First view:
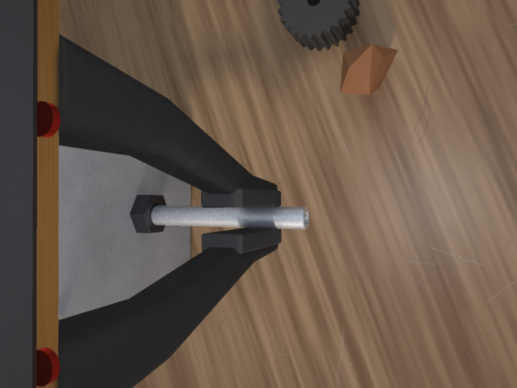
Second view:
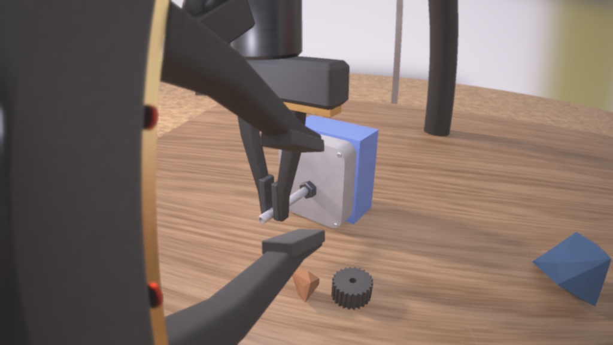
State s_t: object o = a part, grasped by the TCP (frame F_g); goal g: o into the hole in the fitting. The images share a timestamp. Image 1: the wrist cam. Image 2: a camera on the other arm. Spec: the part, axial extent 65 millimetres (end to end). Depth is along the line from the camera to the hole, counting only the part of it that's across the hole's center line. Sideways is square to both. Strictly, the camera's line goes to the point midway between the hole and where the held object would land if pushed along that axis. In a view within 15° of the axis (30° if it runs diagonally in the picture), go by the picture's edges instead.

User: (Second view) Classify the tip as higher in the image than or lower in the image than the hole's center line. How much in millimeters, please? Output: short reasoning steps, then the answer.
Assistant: Tip at (305, 190), hole at (305, 191)
Gap along the axis ≈ 0.1 mm
Pushed straight in, it lands at (305, 190)
Its miss has a component of 0.6 px up in the image
Scale that way ≈ 1.0 px/mm
Offset = 0.6 / 1.0 = 0.6 mm
=> 0.6 mm higher
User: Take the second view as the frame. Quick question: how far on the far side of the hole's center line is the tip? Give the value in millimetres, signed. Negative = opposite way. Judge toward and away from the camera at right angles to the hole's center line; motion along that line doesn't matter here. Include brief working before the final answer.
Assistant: The second view: tip at (305, 190), hole at (305, 191)
The first view: tip at (157, 215), hole at (157, 213)
Let g be the gap along the axis, d the offset away from the second view's camera, and s the offset downward in the second view
s ≈ -0.6 mm
In the second view it looks 0.3 mm out along the axis: 0.71 g + 0.7 d = 0.3
In the first view it looks 0.6 mm across the axis (down is positive): 0.7 d - 0.72 s = 0.6
Solving: g = 0.2 mm, d = 0.2 mm
=> 0.2
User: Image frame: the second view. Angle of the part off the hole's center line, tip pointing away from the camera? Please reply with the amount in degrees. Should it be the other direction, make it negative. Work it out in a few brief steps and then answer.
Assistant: If it were straight, the part would be seen about 45° from end-on
It's seen about 45° from end-on
Its rear end leans 45 - 45 = 0°
=> 0
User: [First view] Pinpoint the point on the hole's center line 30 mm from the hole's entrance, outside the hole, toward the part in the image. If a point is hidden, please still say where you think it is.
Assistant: (220, 214)
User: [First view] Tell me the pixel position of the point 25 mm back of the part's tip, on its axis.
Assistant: (209, 216)
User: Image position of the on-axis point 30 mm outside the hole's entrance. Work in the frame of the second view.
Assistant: (286, 203)
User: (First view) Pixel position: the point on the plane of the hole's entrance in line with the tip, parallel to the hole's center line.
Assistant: (156, 215)
